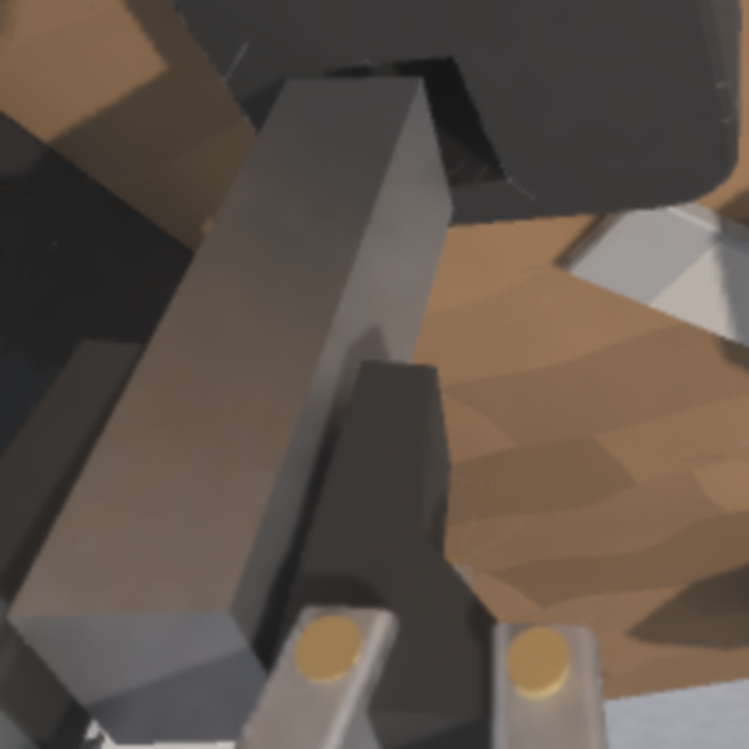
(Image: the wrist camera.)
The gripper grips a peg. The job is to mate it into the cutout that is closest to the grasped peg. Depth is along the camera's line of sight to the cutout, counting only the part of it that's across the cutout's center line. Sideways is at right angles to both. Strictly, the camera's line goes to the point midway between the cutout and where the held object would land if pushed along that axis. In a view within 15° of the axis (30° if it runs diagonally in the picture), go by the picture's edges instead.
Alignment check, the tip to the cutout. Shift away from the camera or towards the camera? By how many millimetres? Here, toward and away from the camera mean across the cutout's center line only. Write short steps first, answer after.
Tip at [374, 147], cutout at [417, 129]
Gap along the axis ≈ 2.4 mm
Pushed straight in, it lands at [379, 133]
Its miss has a component of 14.6 px away from the camera
Scale that way ≈ 5.36 px/mm
Offset = 14.6 / 5.36 = 2.7 mm
=> towards, 2.7 mm
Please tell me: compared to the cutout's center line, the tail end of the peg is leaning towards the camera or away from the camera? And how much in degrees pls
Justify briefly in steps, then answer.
Tip at [374, 147]
50 mm back along its center line: [235, 509]
If it were straight, that would be at [237, 540]
The difference has a component of 26.6 px towards the camera
At about 4.72 px/mm, that's 26.6 / 4.72 = 5.6 mm
Its tail end leans asin(5.6 / 50) = 6° that way, so its tip points away from the camera
=> towards, 6°
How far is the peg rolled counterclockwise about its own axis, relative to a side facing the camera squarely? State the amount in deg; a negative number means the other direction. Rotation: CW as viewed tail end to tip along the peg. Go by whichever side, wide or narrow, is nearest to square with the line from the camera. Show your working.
Across its tip, its midline runs from [310, 148] to [437, 146]
Square to the camera, that would run from [310, 125] to [436, 168]
So it's rolled about 27° counterclockwise
=> 27
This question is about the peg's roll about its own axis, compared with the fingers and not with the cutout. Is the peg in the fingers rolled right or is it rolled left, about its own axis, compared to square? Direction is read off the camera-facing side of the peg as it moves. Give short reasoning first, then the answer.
Across its tip, its midline runs from [310, 148] to [437, 146]
Square in the fingers, that would run from [308, 142] to [438, 152]
So it's rolled about 7° left
=> left
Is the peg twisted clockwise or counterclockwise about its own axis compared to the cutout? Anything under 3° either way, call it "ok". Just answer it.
clockwise
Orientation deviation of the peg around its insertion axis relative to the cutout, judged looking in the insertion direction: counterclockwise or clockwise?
clockwise
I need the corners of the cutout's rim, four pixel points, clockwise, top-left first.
[319, 71], [452, 58], [506, 182], [387, 193]
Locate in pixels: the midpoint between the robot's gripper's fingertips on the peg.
[278, 408]
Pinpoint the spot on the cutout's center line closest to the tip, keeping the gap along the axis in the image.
[413, 143]
